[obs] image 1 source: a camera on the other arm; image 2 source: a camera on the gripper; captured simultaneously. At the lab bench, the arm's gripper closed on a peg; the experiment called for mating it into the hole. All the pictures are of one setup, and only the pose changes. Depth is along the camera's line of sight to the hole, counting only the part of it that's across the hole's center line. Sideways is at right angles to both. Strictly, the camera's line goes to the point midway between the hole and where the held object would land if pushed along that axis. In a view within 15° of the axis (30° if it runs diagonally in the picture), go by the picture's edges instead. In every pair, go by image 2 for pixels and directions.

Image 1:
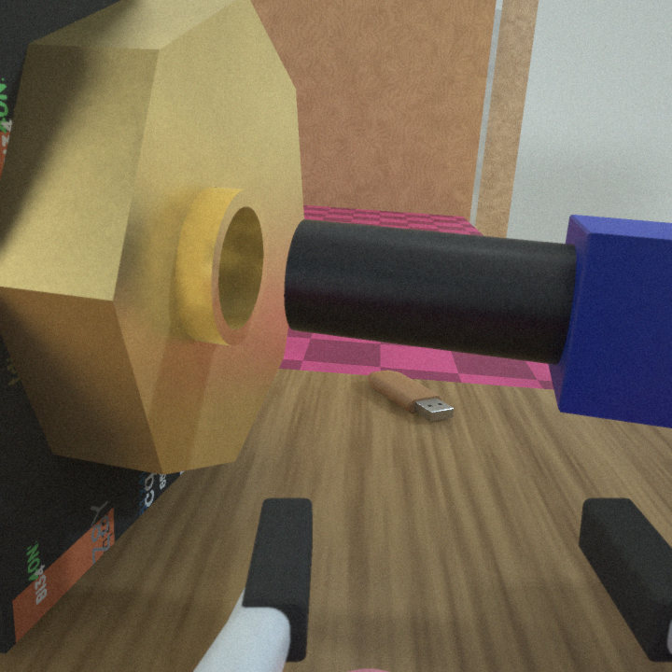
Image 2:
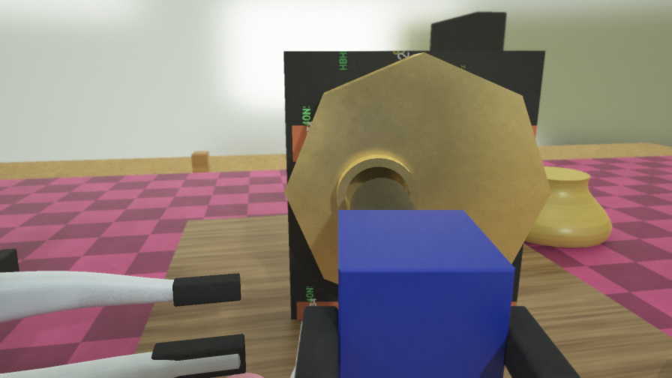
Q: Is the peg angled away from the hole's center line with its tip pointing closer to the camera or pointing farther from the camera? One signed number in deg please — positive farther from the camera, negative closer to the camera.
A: 0

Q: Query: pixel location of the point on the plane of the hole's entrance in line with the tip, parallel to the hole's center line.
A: (377,198)

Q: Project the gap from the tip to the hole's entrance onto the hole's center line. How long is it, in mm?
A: 14.3 mm

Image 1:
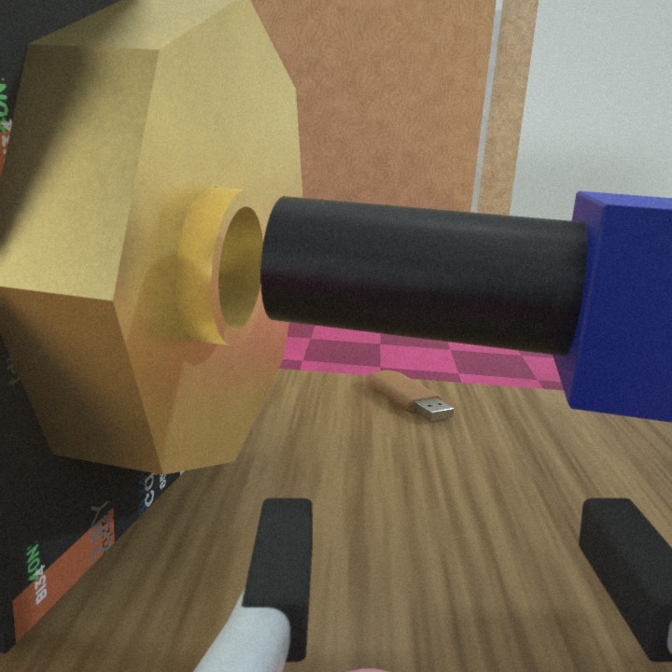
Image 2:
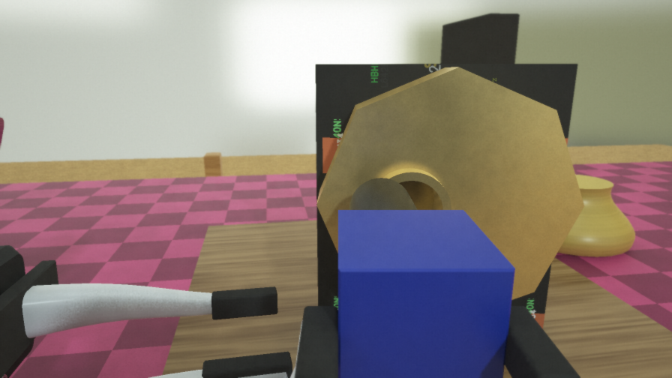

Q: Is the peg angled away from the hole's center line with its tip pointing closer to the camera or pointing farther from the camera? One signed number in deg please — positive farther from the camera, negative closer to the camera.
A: 0

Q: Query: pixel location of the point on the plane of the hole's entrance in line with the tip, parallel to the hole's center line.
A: (378,198)

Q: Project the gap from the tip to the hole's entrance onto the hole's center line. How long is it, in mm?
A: 13.7 mm

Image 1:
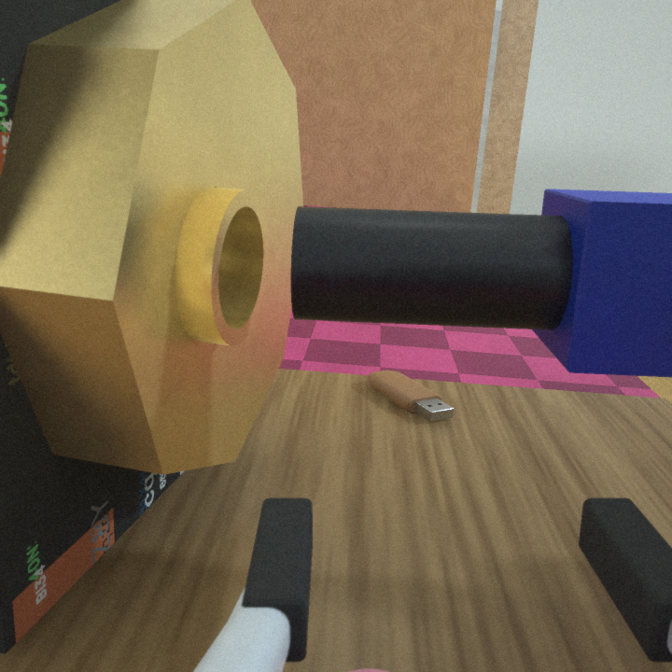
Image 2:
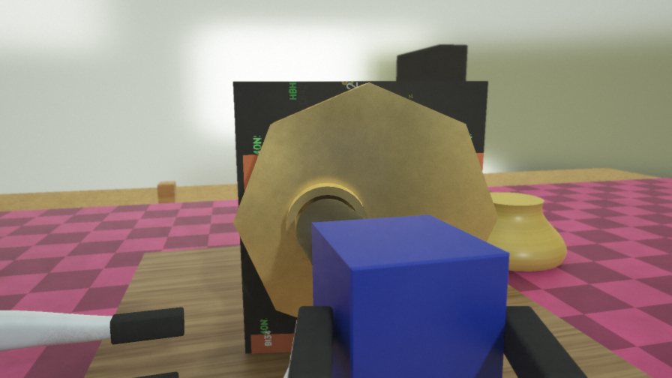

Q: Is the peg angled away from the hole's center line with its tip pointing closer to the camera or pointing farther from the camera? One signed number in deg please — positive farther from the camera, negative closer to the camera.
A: 1

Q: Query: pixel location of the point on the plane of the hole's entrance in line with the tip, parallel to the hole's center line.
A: (325,220)

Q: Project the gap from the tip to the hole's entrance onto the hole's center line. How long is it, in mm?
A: 13.3 mm

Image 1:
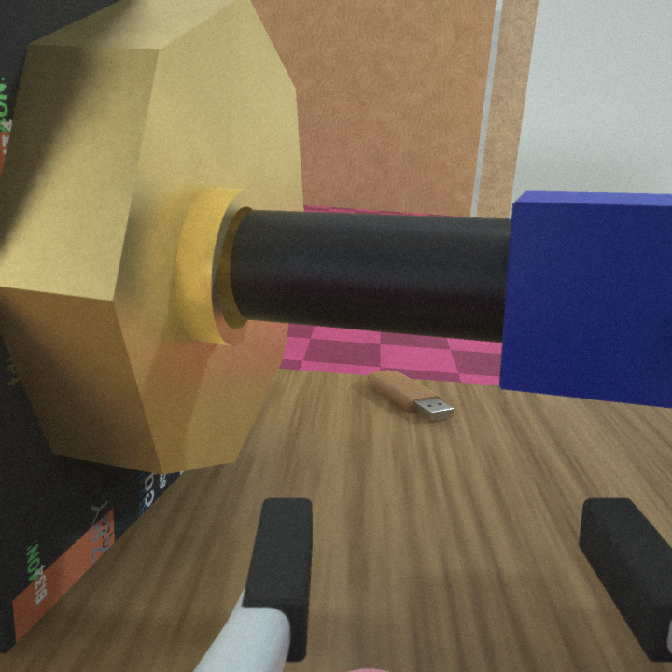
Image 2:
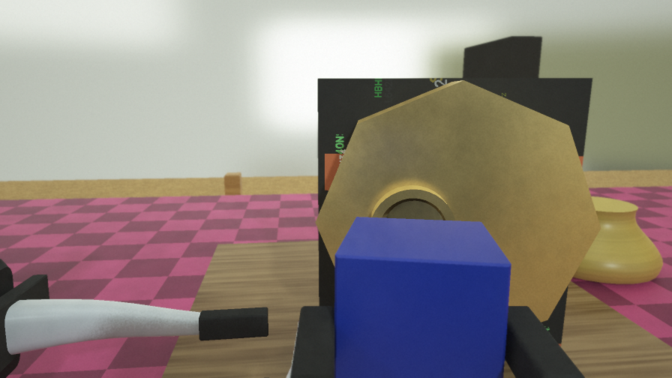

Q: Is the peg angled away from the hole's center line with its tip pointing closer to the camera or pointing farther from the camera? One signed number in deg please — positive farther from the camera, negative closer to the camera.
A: 5

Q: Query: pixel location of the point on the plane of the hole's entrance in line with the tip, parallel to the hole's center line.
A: (413,228)

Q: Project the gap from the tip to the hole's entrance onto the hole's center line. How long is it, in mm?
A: 3.1 mm
